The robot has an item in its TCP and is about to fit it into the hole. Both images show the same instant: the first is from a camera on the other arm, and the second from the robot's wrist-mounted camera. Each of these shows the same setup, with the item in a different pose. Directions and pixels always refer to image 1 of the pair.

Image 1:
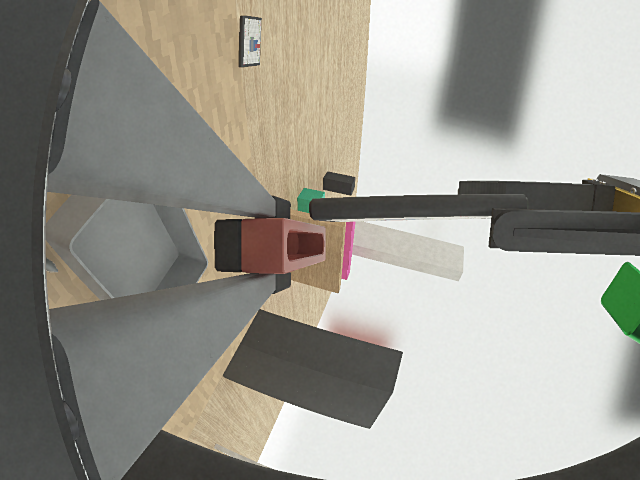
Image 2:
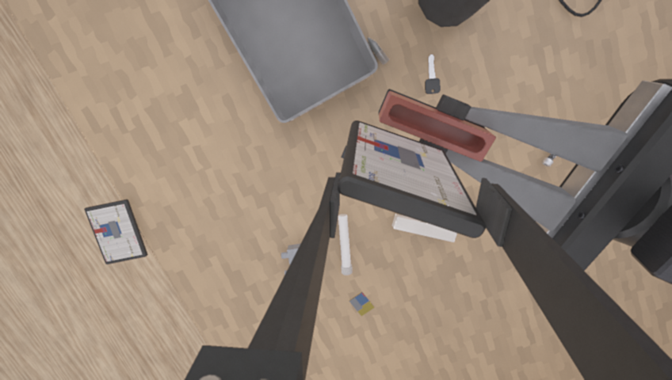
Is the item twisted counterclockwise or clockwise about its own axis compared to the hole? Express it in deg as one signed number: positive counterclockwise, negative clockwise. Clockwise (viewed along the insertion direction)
2
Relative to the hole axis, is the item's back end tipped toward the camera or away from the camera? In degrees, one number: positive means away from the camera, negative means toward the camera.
0
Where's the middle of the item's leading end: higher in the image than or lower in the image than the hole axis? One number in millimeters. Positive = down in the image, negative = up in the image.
-13.5

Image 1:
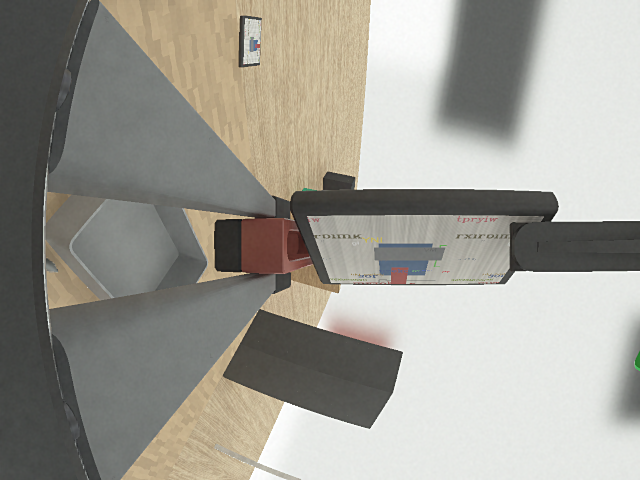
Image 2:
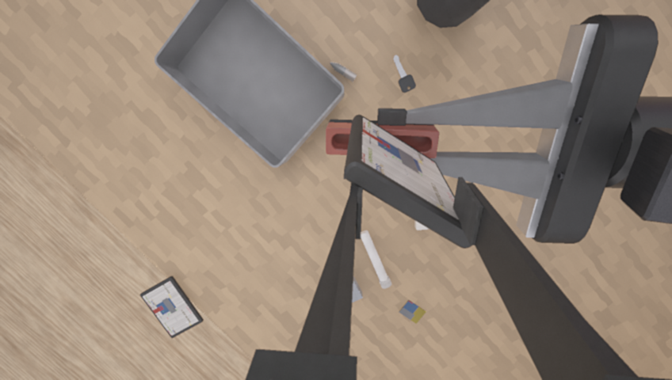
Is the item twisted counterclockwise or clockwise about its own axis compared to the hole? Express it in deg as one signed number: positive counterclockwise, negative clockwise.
-31
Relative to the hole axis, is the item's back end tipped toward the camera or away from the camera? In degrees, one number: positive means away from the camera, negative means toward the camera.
0
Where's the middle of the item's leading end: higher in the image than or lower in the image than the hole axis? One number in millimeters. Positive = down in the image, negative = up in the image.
0.5

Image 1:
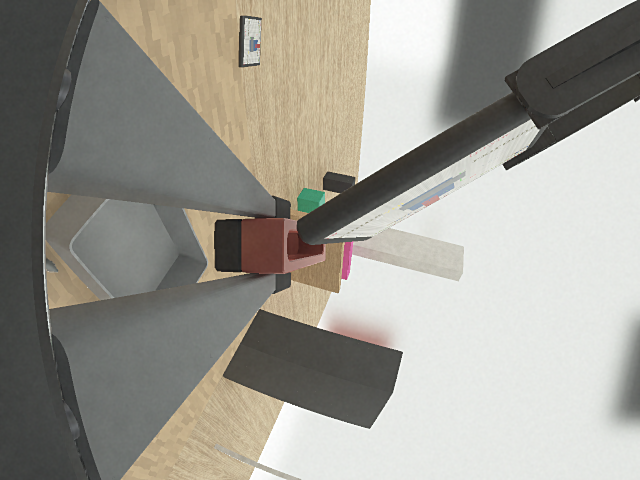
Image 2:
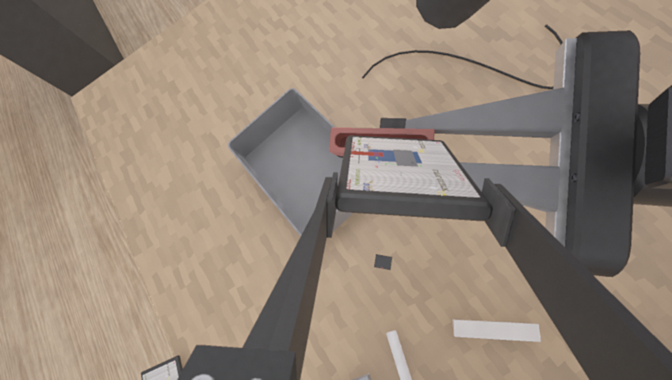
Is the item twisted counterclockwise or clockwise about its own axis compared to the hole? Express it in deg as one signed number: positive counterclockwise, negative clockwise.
-2
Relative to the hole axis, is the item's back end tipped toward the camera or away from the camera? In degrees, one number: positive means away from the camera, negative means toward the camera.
-14
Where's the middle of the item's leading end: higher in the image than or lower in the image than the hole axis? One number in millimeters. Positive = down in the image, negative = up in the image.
-4.1

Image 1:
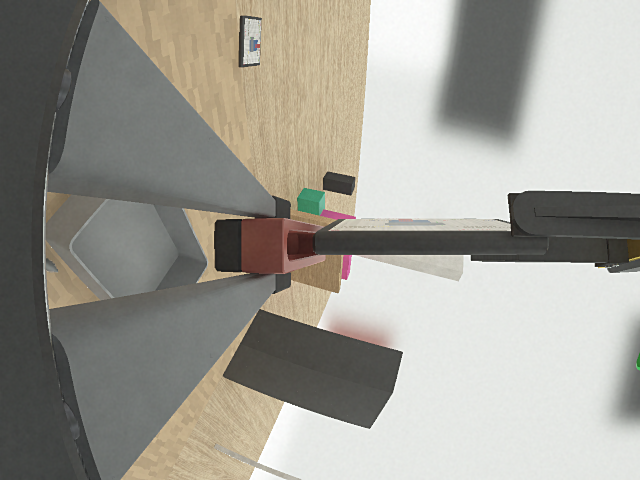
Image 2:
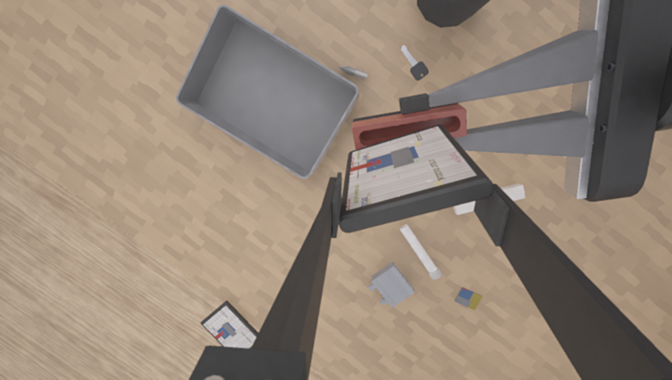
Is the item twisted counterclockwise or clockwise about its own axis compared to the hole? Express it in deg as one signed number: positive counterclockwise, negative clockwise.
8
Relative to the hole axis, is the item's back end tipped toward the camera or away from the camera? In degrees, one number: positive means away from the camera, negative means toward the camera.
0
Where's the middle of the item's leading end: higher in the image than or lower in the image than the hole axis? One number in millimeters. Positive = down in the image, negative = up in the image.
-4.5

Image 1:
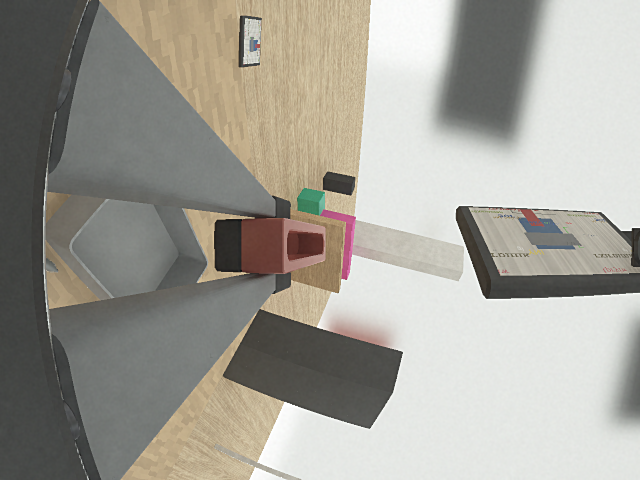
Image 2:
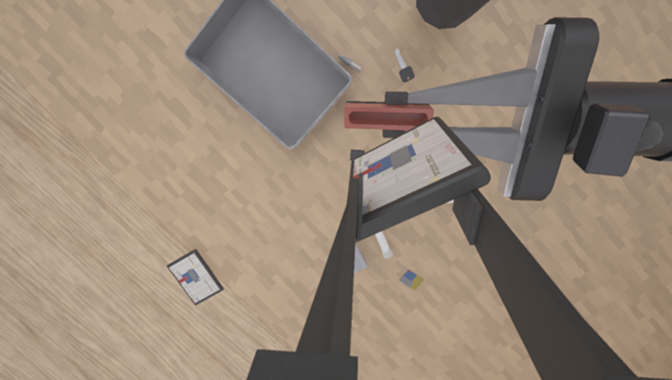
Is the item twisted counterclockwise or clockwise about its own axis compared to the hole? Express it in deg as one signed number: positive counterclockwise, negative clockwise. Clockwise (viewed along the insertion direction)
31
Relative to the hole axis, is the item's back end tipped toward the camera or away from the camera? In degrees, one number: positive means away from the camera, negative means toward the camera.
0
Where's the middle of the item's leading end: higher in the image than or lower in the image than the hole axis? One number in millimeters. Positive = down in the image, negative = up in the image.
0.0

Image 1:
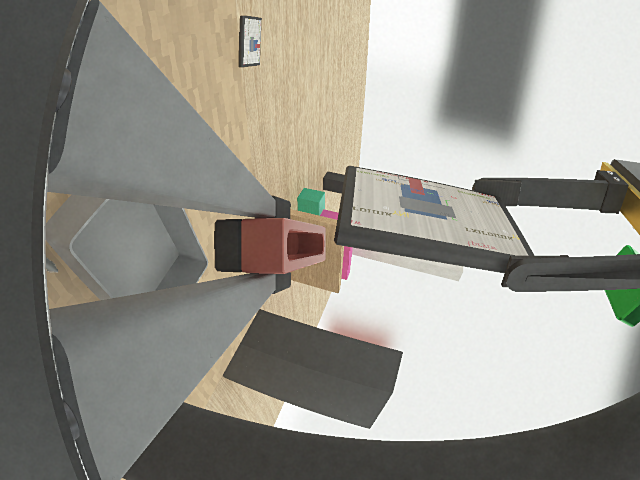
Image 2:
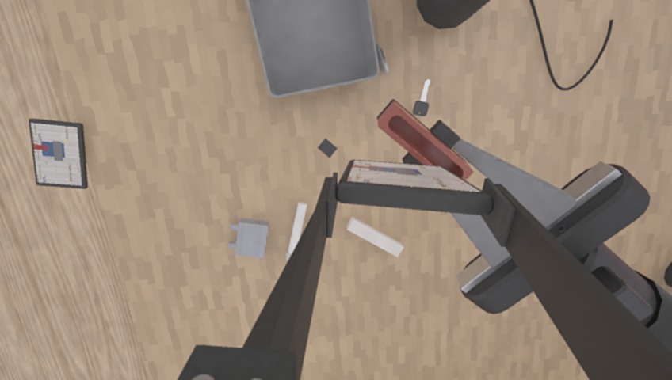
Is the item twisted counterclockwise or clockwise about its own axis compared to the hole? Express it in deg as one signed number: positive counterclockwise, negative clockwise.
36
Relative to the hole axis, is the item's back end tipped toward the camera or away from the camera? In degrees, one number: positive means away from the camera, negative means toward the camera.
9
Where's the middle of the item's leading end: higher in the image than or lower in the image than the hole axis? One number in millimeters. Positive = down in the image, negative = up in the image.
-18.7
